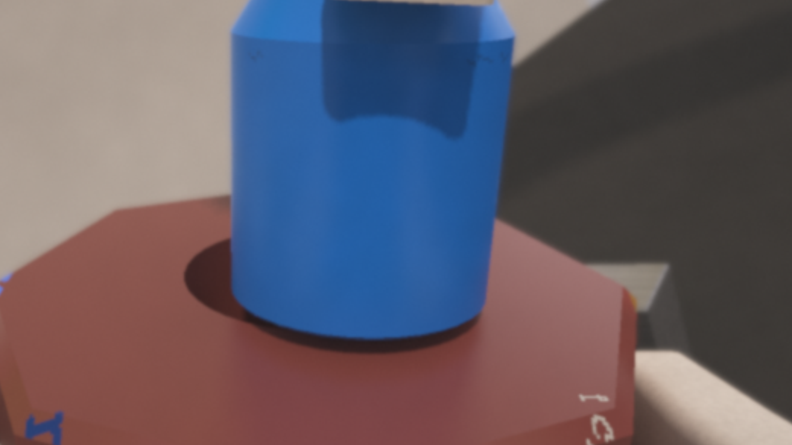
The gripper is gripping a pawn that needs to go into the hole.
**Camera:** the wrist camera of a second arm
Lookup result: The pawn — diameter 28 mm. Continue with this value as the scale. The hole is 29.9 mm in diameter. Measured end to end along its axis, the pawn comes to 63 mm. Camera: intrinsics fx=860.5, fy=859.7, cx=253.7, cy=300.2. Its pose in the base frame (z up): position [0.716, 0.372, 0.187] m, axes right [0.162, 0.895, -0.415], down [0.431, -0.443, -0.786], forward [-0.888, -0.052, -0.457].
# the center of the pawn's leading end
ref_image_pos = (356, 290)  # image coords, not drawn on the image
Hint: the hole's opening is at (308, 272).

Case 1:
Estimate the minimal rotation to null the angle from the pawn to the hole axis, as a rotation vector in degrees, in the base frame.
[1, 4, -2]
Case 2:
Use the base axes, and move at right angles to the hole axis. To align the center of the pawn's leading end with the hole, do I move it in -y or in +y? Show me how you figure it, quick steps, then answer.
Move right ≈ -5.6 mm, along [0.26, 0.88, -0.41]
Move away from the camera ≈ 6.8 mm, along [-0.97, 0.23, -0.11]
y: -5.6 × 0.88 + 6.8 × 0.23 = -3.4 mm
So: -y
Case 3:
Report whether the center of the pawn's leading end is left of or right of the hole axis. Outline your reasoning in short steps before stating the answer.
Leading end at (356, 290), hole at (308, 272)
Gap along the axis ≈ 1.1 mm
Pushed straight in, it lands at (356, 299)
Its miss has a component of 48.6 px right
Scale that way ≈ 8.65 px/mm
Offset = 48.6 / 8.65 = 5.6 mm
So: right
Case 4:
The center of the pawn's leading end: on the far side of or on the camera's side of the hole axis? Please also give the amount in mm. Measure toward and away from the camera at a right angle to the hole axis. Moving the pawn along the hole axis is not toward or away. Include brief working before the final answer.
Leading end at (356, 290), hole at (308, 272)
Gap along the axis ≈ 1.1 mm
Pushed straight in, it lands at (356, 299)
Its miss has a component of 24.5 px towards the camera
Scale that way ≈ 3.61 px/mm
Offset = 24.5 / 3.61 = 6.8 mm
So: camera's side, 6.8 mm
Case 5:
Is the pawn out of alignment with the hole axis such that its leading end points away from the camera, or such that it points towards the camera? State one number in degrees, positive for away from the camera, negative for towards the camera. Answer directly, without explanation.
-4
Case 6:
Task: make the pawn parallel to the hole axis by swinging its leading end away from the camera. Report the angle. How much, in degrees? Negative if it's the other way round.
4
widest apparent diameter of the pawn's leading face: 243 px
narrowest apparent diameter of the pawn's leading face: 87 px
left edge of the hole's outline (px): (185, 267)
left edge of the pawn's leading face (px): (237, 286)
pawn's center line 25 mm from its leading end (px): (368, 59)
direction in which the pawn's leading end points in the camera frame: [0.00, 0.93, 0.37]
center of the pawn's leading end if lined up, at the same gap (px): (309, 264)
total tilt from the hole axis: 4°
